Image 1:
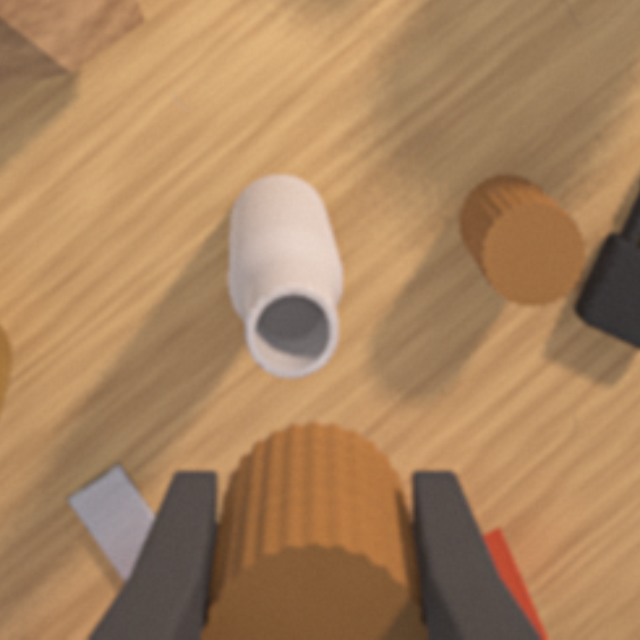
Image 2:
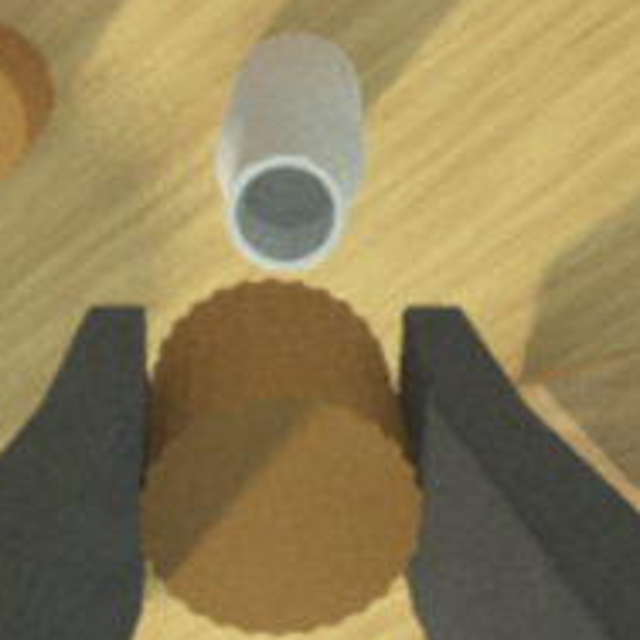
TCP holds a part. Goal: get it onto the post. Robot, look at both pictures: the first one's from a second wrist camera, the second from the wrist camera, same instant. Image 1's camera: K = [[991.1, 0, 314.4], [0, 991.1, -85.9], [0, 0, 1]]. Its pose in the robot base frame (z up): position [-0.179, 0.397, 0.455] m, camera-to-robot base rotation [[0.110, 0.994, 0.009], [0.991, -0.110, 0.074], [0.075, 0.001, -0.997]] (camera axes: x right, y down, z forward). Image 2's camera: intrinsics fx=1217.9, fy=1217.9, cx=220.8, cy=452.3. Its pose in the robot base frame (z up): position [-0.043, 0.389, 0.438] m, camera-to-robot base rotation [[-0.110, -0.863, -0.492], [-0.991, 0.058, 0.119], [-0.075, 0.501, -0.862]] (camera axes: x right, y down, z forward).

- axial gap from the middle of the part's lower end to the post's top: 55.5 mm
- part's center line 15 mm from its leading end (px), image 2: (275, 463)
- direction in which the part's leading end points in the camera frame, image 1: [0.00, 0.00, 1.00]
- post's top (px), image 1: (292, 332)
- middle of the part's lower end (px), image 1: (314, 515)
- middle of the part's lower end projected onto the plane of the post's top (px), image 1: (292, 335)

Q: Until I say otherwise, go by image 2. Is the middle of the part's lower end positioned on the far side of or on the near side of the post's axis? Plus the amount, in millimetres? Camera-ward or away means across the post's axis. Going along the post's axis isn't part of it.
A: 0.5 mm to the near side
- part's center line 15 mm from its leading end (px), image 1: (314, 594)
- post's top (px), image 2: (285, 214)
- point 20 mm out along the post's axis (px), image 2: (280, 266)
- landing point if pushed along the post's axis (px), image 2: (285, 211)
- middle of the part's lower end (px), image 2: (269, 388)

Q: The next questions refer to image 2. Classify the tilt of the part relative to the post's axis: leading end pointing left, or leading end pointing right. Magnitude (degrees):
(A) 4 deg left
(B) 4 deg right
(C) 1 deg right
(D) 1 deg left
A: A

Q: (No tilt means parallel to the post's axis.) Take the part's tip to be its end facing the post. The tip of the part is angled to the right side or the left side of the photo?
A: It is angled to the left side.
